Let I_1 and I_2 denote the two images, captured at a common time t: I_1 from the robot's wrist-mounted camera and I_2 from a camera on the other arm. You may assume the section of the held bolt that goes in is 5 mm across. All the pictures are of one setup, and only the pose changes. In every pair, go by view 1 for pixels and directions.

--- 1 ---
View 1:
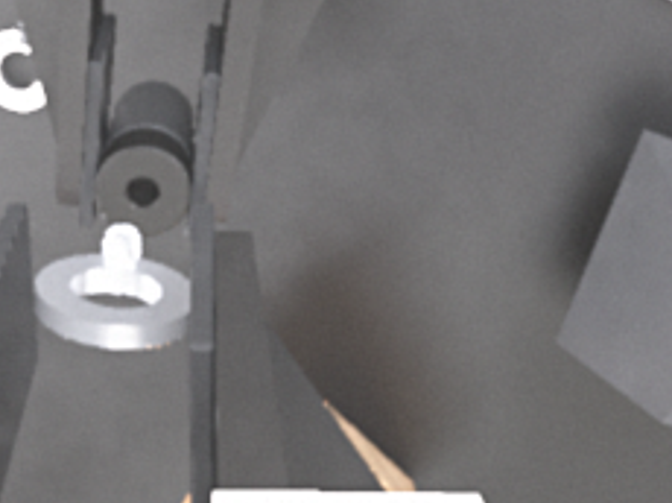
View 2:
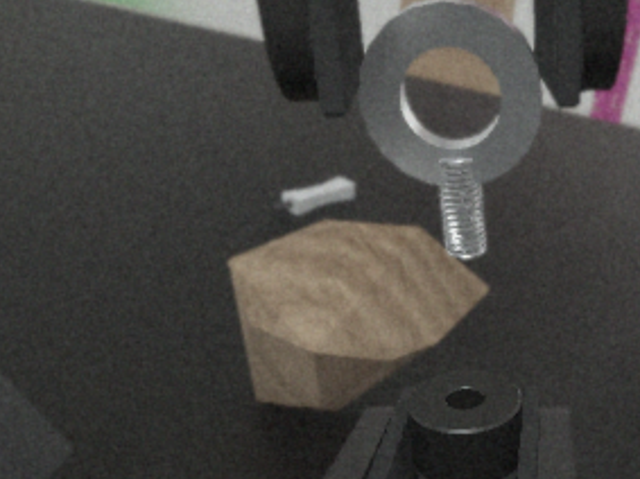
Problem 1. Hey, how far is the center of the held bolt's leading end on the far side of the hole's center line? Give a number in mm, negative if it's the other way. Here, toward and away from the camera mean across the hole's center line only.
-2.5
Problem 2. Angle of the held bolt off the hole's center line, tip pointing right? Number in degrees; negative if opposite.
-1
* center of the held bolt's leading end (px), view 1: [122, 240]

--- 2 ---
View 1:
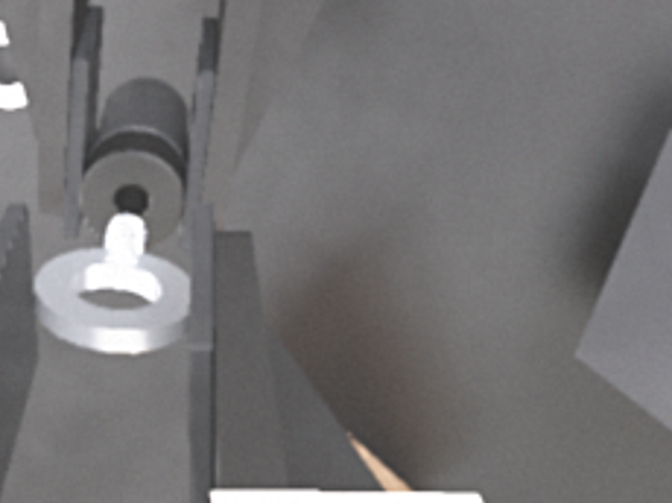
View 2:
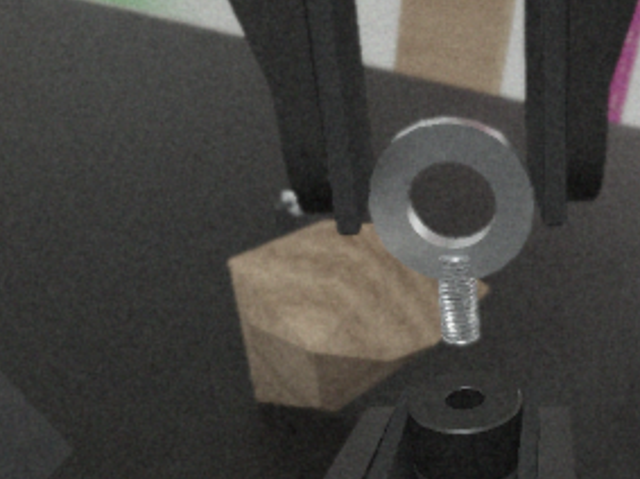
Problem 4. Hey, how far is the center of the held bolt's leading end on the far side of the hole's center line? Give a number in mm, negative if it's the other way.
0.0
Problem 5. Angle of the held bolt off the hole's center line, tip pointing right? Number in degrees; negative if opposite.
0
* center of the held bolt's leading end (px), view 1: [126, 230]

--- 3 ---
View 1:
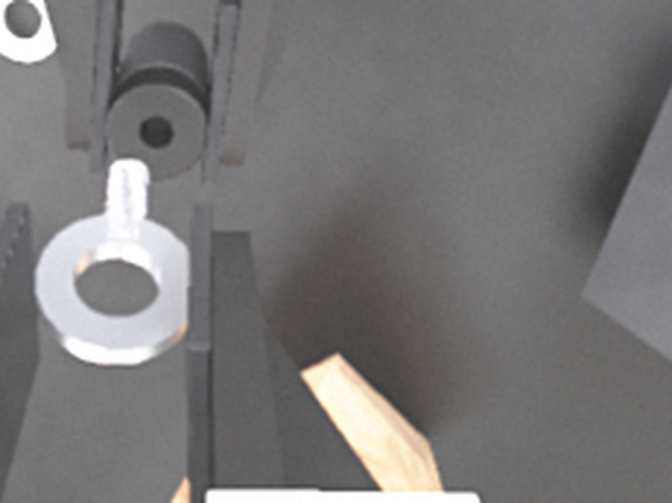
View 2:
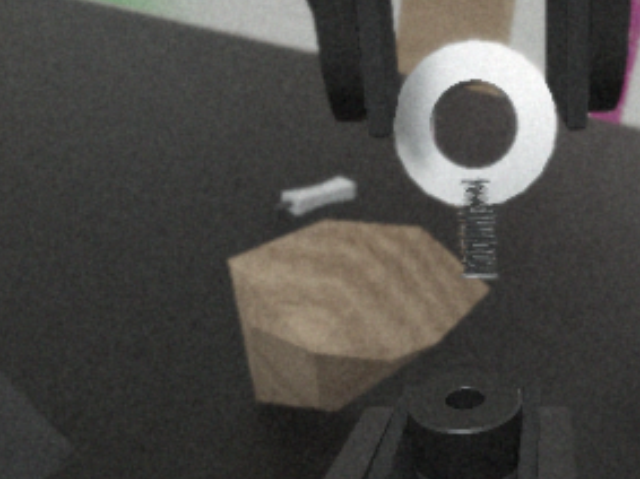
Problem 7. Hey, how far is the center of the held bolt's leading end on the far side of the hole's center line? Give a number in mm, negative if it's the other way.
-1.6
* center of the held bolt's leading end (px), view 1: [129, 171]

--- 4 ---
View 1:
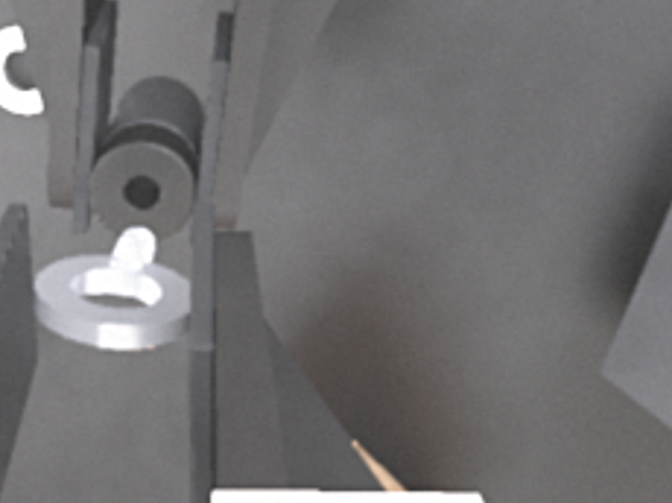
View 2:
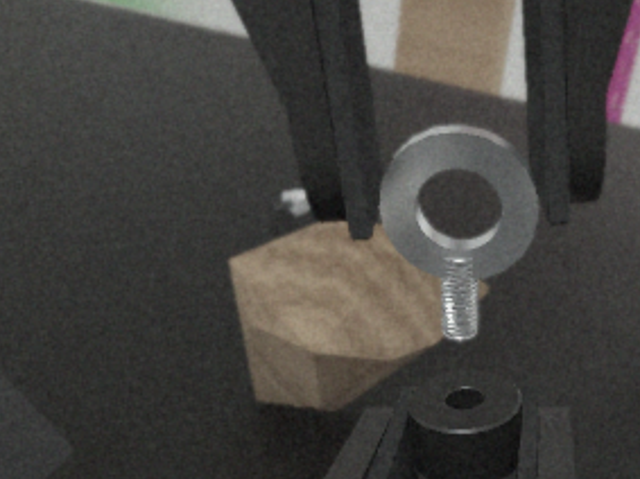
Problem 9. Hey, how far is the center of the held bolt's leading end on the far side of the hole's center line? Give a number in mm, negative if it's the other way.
4.0
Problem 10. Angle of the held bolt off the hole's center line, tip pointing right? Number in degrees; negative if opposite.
4
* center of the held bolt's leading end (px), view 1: [137, 244]
